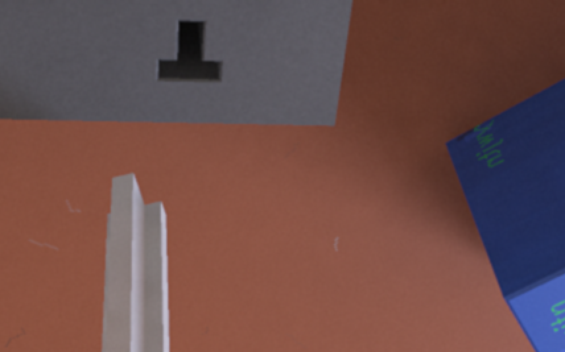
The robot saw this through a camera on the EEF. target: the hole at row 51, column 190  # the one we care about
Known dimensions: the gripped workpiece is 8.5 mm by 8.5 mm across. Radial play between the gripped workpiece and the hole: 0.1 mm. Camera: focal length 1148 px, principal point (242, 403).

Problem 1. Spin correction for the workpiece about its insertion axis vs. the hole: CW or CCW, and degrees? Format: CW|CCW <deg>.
CW 17
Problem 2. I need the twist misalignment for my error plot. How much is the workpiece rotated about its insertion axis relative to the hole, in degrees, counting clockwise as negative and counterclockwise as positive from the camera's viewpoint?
17°
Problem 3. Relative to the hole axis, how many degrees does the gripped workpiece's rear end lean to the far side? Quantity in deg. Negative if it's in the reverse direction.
-2
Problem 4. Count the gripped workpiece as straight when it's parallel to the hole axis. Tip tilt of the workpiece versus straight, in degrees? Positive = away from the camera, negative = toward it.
+2°
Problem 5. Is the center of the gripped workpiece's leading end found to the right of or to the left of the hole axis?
Left
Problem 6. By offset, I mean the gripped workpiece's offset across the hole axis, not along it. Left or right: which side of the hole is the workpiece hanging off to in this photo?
left
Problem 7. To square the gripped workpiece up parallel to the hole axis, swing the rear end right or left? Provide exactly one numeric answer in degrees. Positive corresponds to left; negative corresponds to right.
-1
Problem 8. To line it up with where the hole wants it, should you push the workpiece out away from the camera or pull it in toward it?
Pull in
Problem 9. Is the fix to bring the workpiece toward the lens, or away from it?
Toward the lens, 23 mm.
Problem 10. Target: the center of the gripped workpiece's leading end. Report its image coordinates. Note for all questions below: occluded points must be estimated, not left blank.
(131, 198)
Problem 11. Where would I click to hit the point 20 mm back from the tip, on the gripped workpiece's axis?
(129, 277)
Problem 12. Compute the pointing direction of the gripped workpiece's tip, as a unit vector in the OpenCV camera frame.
[-0.06, -0.68, 0.73]
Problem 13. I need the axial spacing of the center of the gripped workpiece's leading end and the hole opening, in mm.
1
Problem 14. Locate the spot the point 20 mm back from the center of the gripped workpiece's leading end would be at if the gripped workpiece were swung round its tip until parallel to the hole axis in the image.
(132, 281)
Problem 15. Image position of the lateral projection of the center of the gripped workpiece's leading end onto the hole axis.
(190, 56)
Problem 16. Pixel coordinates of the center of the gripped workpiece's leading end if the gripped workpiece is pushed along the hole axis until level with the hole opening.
(130, 193)
